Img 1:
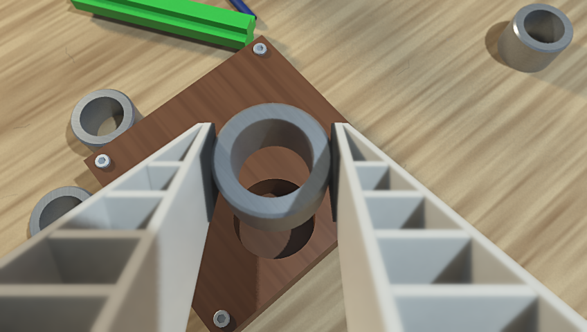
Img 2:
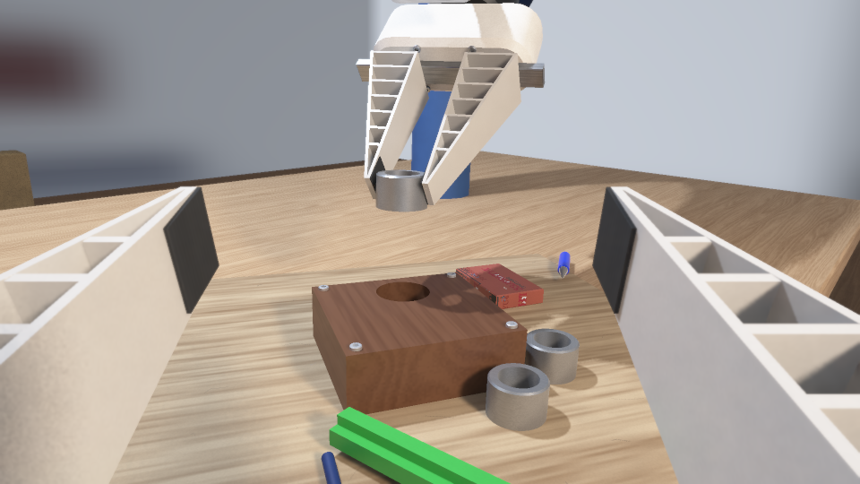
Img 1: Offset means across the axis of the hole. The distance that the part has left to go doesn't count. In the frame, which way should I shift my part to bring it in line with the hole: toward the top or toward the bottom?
top
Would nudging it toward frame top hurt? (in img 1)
No
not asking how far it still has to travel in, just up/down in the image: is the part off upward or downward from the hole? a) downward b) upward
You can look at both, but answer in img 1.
a
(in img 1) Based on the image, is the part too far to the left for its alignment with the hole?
No
